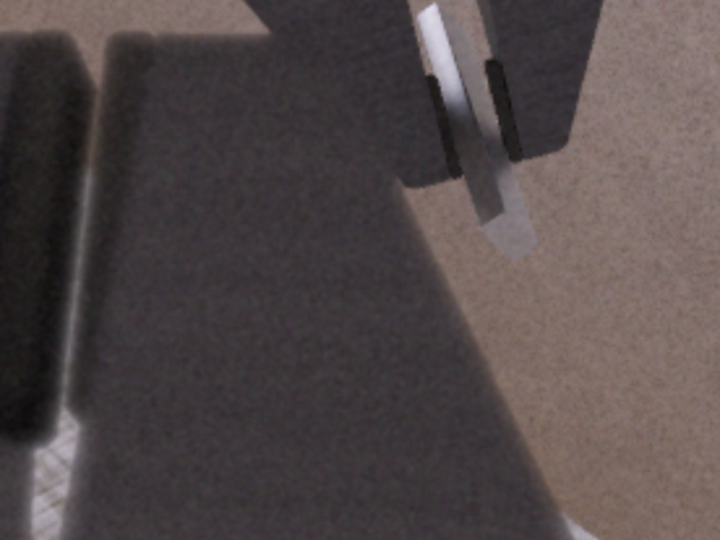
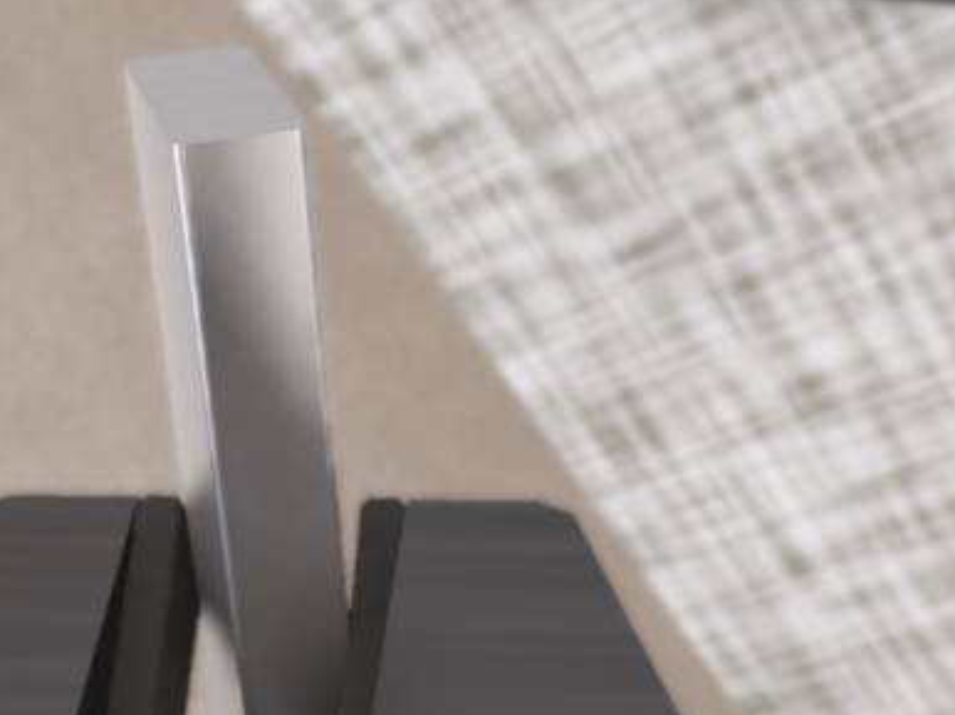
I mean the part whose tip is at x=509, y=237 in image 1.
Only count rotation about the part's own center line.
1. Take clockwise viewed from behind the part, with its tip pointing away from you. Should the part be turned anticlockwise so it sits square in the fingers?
yes
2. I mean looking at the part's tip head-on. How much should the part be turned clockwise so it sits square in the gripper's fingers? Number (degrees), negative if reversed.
25
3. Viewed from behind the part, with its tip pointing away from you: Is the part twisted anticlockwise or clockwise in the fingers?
clockwise
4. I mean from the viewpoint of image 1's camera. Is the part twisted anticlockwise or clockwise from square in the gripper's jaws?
anticlockwise
